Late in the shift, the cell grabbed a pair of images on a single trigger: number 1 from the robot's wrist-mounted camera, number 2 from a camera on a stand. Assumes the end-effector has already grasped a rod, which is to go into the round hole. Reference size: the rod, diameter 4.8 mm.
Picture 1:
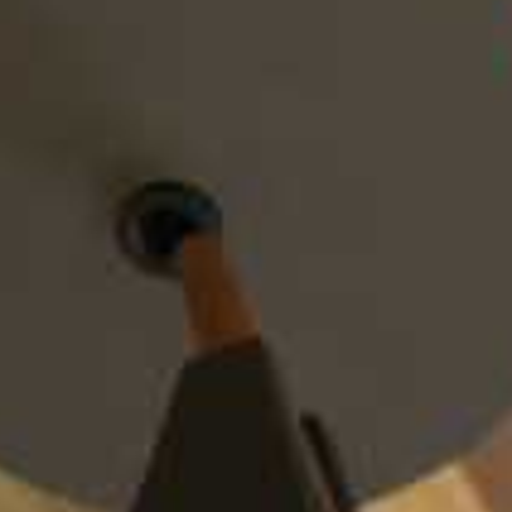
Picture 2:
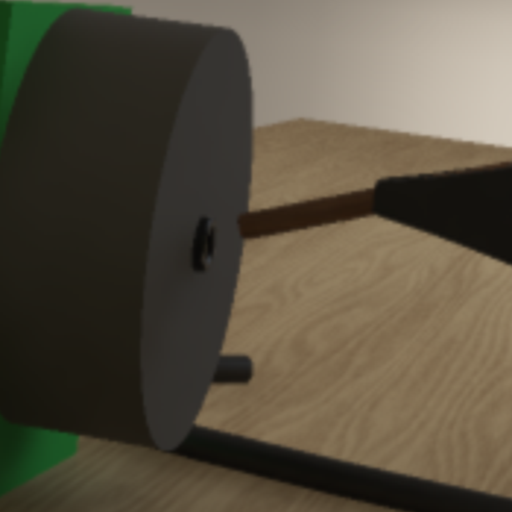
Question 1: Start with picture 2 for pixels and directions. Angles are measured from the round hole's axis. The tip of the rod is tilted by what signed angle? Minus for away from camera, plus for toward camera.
-3°

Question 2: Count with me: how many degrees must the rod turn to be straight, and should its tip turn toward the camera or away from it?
3 degrees, toward the camera.

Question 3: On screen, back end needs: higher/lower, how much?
Lower, 19°
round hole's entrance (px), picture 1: (167, 237)
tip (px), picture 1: (199, 258)
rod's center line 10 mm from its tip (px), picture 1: (218, 310)
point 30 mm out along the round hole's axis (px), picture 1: (99, 479)
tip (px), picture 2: (241, 227)
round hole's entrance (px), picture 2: (210, 245)
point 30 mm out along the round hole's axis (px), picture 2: (376, 271)
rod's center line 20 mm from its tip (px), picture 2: (349, 206)
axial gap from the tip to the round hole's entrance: 5.0 mm
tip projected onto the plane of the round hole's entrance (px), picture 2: (213, 223)
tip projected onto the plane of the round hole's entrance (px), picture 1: (206, 227)

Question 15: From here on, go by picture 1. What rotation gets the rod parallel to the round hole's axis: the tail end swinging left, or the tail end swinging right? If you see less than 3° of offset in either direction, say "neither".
left
